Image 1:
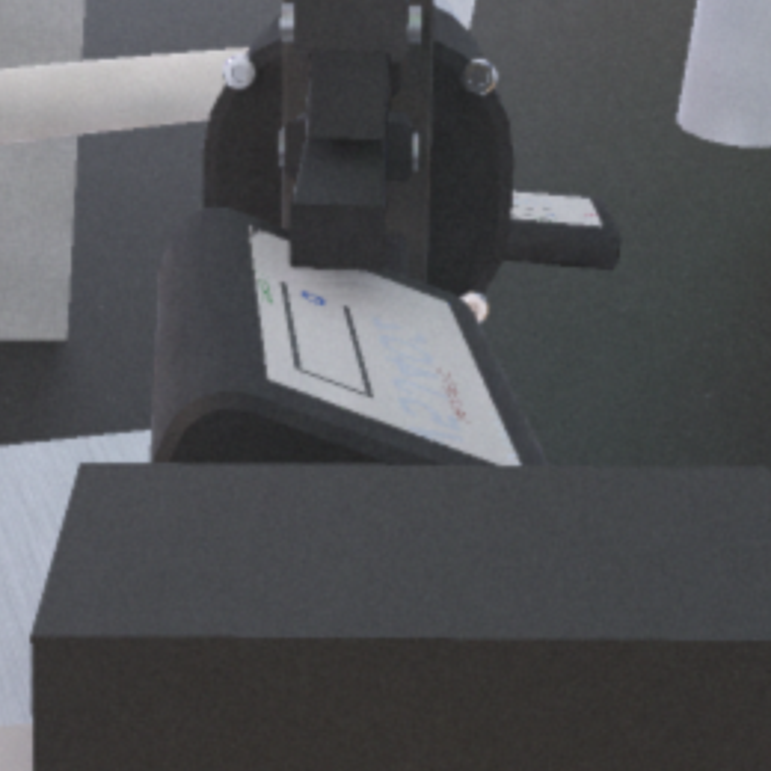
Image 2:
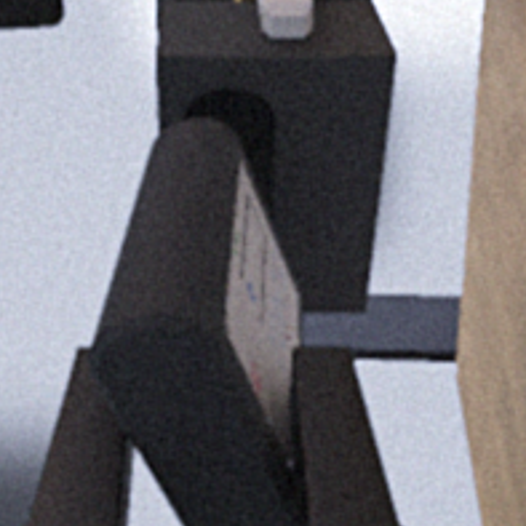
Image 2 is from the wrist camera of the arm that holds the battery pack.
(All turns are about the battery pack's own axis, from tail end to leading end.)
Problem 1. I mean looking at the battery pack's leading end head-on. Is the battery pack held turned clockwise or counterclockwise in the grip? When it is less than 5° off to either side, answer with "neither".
Clockwise
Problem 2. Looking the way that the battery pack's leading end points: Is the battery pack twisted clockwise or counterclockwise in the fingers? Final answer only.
Counterclockwise
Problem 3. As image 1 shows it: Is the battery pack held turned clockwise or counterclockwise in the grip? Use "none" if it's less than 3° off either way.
Clockwise
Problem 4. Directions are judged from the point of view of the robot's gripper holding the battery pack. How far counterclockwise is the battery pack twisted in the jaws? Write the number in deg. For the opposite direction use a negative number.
+22
